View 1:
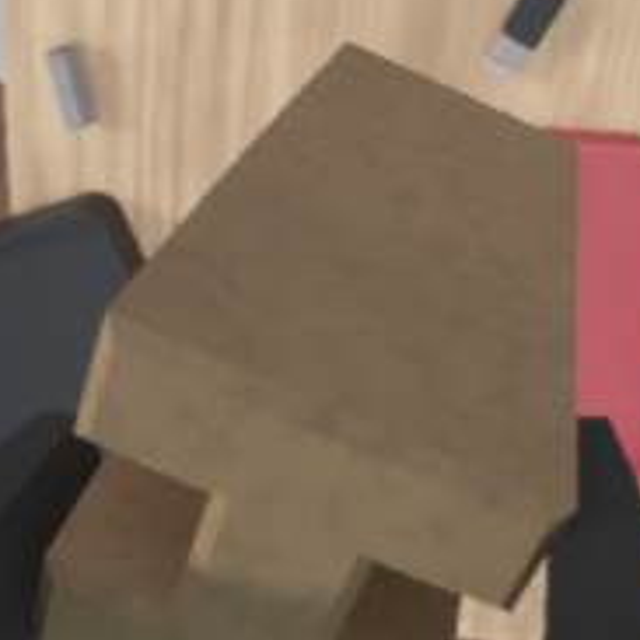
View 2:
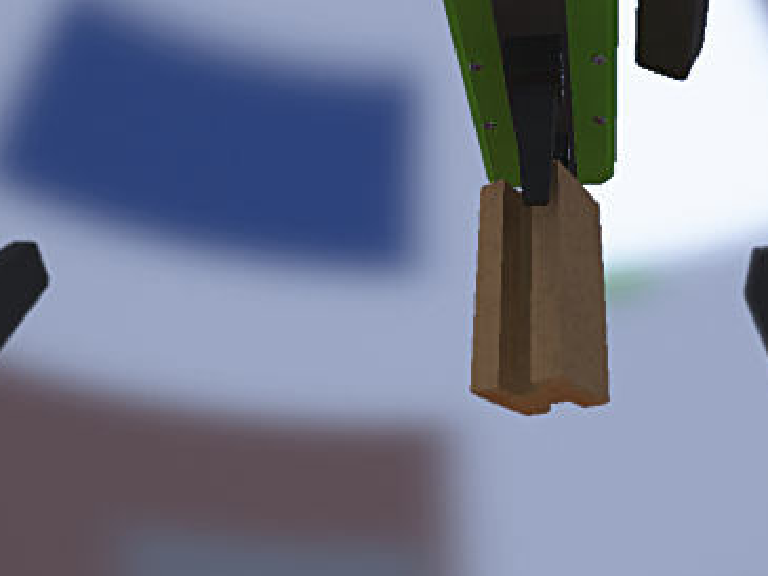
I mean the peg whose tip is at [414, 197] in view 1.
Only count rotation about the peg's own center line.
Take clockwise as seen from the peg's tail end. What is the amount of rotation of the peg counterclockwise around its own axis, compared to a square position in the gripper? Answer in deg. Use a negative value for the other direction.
-27
